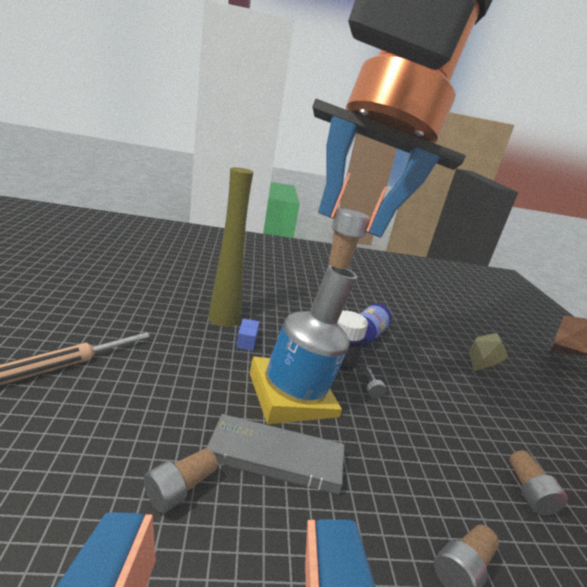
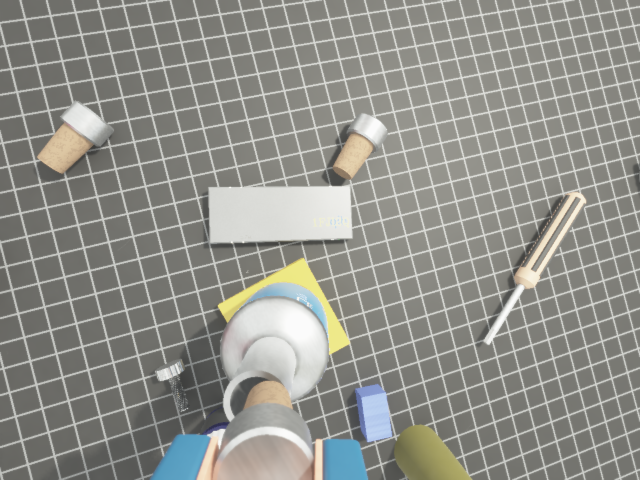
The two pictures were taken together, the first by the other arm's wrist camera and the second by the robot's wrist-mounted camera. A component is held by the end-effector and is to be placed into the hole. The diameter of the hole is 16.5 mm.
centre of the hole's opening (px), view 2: (256, 402)
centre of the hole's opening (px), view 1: (342, 271)
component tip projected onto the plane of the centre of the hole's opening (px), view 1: (336, 269)
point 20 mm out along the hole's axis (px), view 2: (243, 438)
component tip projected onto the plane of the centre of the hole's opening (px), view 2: (270, 396)

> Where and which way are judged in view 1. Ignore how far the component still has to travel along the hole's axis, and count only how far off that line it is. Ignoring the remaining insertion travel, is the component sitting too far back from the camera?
No.

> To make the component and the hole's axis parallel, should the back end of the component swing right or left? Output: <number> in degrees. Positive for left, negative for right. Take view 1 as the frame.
-7
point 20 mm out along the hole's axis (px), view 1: (354, 244)
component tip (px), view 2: (268, 402)
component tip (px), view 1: (338, 265)
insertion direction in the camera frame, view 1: [-0.33, 0.87, 0.37]
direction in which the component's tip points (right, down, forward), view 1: [-0.22, 0.90, 0.36]
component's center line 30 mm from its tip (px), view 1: (351, 221)
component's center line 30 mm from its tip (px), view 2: (265, 464)
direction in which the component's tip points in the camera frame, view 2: [-0.12, -0.04, 0.99]
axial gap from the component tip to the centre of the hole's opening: 3.4 mm
